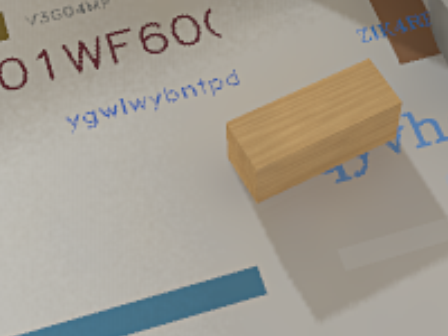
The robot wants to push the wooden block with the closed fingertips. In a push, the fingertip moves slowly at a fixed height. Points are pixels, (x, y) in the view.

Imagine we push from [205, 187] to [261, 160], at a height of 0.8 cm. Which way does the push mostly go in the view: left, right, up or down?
right

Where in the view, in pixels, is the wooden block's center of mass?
[313, 130]

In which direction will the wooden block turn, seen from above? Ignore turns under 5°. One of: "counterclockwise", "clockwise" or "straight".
straight
